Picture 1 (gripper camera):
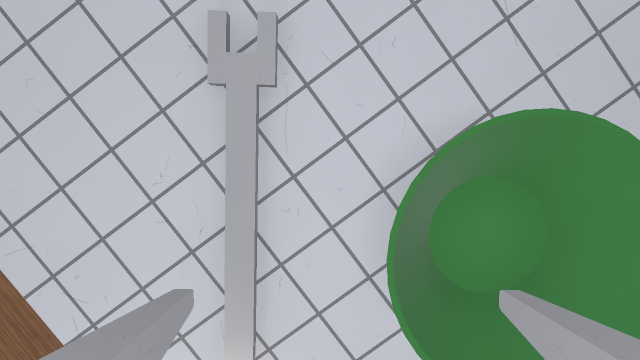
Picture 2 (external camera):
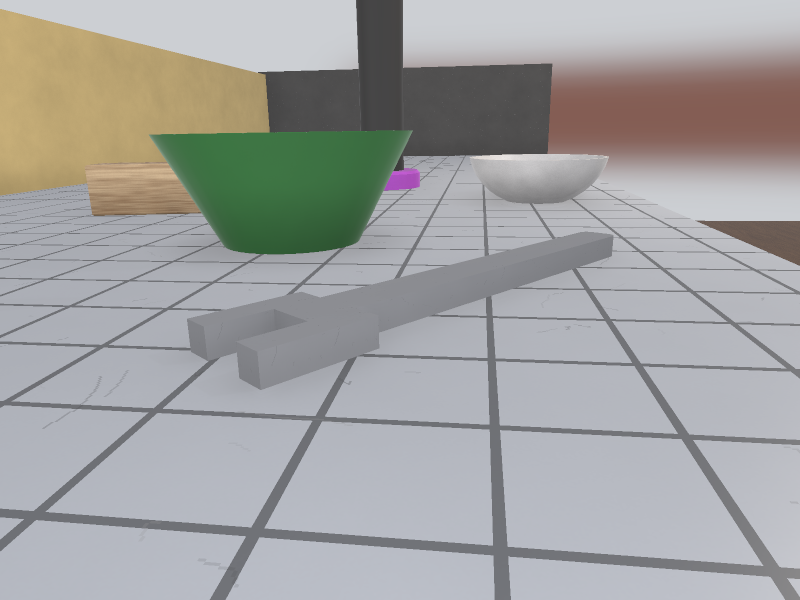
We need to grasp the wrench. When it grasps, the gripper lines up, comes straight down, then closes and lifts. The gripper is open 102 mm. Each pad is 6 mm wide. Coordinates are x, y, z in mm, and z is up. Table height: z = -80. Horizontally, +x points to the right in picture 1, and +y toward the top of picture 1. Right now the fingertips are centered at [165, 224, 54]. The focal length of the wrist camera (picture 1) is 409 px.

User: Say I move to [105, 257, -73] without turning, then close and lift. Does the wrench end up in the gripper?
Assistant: Yes
